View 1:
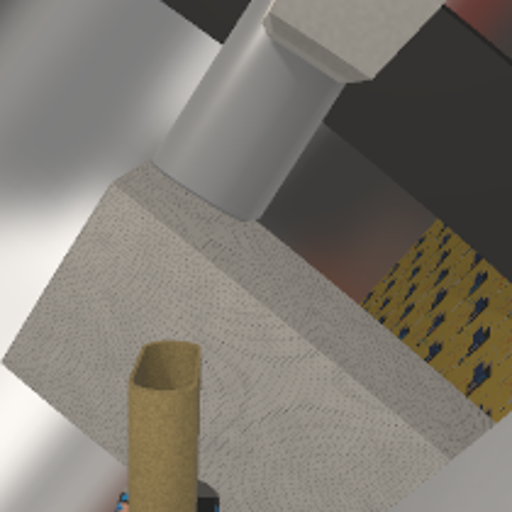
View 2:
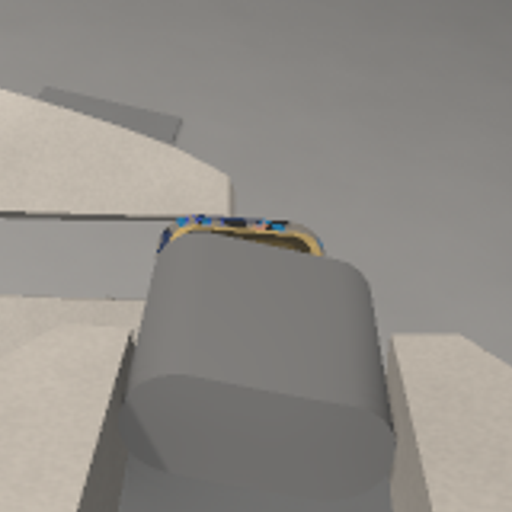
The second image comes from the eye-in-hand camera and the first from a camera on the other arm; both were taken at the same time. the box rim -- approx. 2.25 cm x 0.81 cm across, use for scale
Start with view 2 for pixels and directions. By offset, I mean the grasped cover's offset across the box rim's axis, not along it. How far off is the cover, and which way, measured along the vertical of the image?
5 mm toward the bottom
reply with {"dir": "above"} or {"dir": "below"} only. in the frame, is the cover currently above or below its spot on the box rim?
{"dir": "below"}
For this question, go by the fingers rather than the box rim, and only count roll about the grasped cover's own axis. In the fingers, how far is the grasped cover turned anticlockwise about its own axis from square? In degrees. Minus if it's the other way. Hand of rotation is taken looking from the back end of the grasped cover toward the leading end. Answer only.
-12.0
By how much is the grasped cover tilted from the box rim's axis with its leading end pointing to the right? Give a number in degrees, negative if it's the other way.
3.0
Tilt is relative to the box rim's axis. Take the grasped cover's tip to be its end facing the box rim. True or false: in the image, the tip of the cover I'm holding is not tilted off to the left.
True
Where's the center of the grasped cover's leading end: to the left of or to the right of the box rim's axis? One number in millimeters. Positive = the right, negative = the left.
2
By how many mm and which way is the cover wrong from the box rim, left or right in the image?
2 mm right
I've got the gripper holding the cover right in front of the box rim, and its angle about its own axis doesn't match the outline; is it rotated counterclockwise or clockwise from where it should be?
It's rotated 8.7° clockwise from where it should be.
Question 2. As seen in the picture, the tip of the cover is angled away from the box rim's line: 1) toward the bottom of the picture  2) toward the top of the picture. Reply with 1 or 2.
2
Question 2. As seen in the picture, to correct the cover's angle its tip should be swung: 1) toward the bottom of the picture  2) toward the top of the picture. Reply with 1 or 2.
1
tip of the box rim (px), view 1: [167, 364]
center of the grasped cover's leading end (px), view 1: [209, 192]
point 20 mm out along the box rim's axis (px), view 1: [169, 203]
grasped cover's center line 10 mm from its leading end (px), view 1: [253, 123]
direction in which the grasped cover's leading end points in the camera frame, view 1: [-0.52, 0.82, 0.22]
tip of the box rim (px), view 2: [244, 255]
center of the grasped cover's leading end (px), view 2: [262, 289]
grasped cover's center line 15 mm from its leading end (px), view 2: [260, 357]
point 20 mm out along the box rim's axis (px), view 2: [248, 250]
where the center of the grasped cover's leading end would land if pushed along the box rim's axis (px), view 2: [255, 288]
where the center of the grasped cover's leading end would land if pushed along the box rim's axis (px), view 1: [205, 360]
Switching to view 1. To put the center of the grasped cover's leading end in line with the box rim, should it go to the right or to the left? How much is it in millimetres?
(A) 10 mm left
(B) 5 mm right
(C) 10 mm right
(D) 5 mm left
D
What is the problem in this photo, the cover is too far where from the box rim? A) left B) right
B
